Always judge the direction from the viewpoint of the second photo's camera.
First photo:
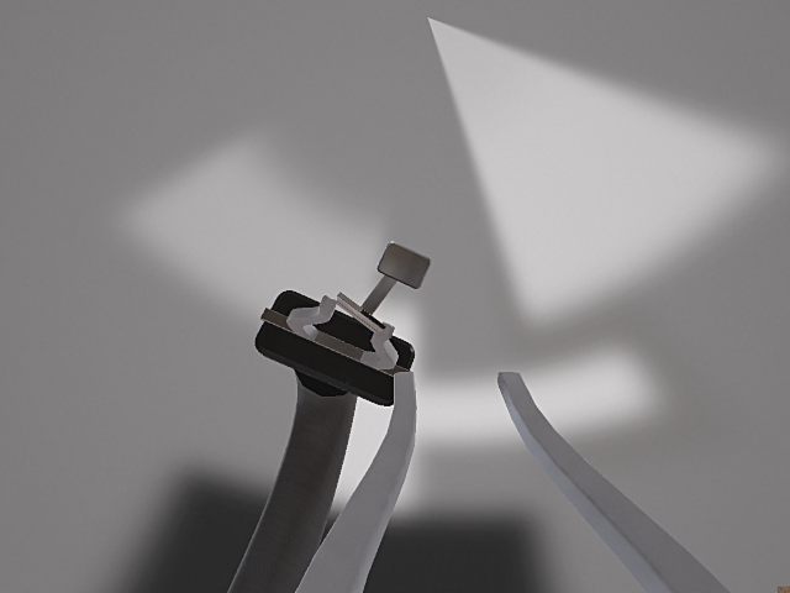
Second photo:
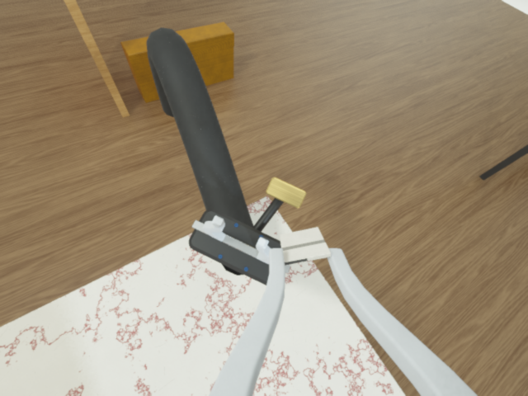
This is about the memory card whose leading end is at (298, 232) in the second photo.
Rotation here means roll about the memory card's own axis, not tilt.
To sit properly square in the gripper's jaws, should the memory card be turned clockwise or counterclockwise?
clockwise
